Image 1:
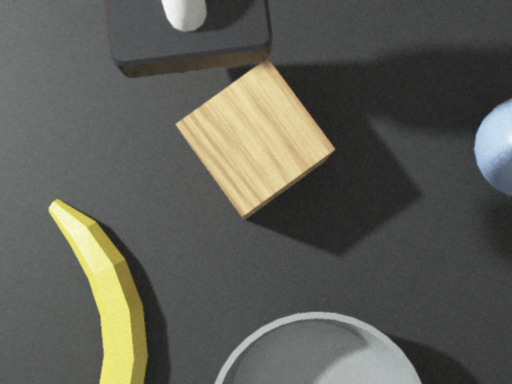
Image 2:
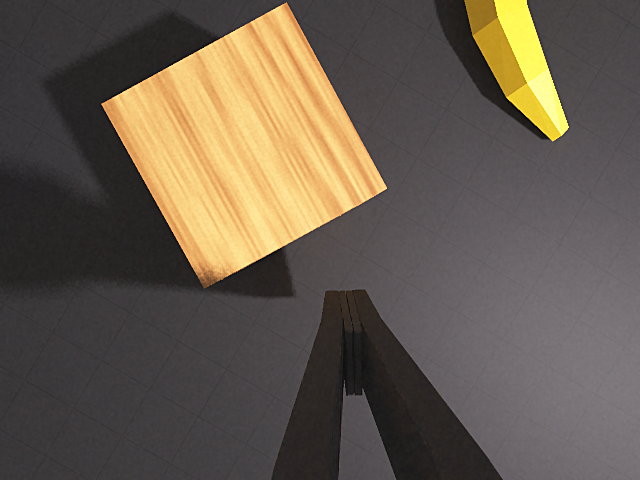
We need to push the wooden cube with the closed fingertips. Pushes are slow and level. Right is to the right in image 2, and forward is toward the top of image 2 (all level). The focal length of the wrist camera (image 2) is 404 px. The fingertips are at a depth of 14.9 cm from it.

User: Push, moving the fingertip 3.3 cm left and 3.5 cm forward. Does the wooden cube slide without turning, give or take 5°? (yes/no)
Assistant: no

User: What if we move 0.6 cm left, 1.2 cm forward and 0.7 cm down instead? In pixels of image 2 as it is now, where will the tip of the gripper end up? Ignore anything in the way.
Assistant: (329, 282)

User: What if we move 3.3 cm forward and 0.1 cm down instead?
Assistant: (345, 228)

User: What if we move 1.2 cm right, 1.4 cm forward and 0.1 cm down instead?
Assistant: (378, 279)

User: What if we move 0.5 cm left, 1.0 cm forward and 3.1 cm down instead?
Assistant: (330, 280)

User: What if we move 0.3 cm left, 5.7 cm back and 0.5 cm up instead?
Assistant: (339, 478)

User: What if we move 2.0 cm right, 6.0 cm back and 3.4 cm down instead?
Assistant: (382, 433)
